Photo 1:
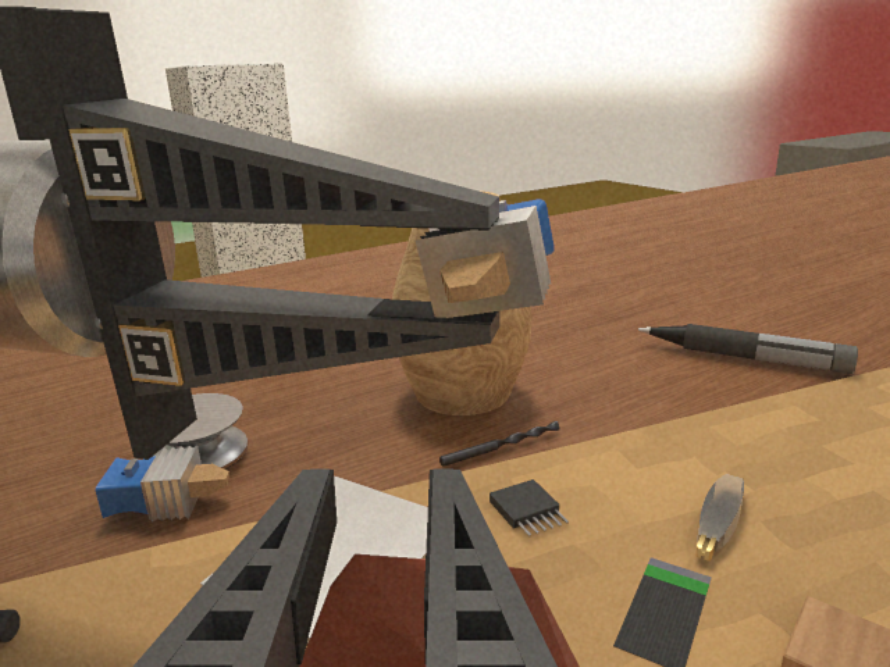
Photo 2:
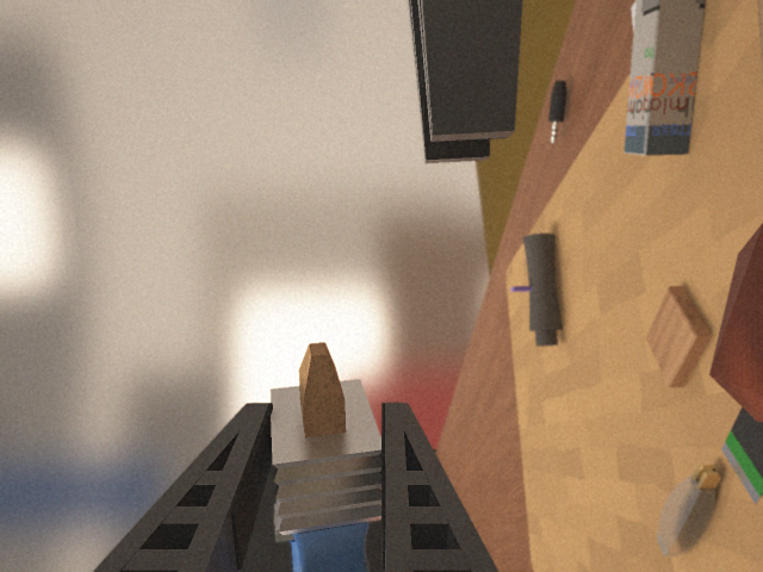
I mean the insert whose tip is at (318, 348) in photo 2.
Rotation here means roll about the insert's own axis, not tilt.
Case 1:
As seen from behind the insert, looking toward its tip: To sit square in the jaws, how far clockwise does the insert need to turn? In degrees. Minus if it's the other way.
-12
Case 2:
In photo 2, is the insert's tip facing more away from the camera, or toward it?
Toward
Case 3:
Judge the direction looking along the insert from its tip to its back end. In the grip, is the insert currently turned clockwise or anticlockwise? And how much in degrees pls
Anticlockwise, 12°
